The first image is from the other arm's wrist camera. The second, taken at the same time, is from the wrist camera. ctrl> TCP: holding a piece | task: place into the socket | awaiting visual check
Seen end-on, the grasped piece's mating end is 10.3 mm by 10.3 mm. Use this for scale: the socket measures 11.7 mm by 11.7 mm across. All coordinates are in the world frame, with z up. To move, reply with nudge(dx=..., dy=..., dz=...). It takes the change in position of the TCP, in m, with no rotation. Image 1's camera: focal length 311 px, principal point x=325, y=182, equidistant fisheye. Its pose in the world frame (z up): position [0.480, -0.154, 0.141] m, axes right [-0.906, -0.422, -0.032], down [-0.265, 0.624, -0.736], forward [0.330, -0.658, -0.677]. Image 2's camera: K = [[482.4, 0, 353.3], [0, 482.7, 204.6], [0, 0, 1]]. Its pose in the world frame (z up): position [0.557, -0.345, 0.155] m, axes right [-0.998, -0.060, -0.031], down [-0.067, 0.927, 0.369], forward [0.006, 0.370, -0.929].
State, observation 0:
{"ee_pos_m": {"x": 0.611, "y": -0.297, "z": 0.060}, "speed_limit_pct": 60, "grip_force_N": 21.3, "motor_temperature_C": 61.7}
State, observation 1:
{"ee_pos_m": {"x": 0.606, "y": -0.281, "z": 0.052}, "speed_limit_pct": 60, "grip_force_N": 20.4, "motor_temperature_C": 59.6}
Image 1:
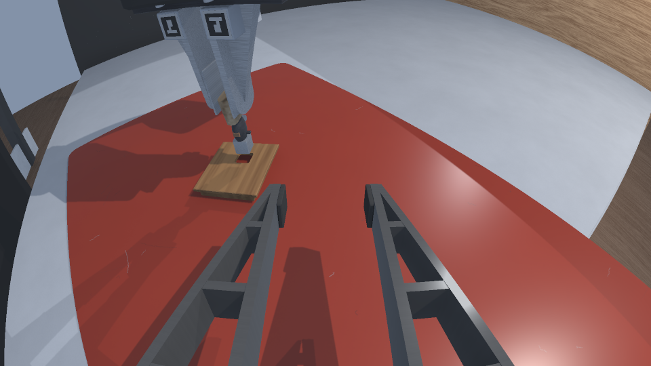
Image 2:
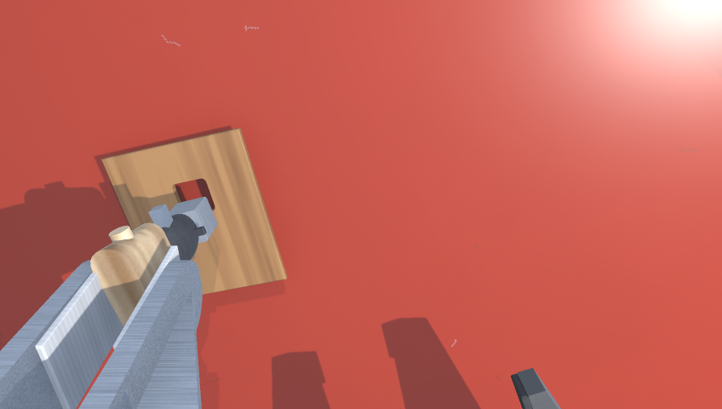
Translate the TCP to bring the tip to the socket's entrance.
nudge(dx=0.004, dy=-0.001, dz=-0.010)
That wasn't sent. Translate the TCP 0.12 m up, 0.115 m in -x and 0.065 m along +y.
nudge(dx=-0.115, dy=0.065, dz=0.120)
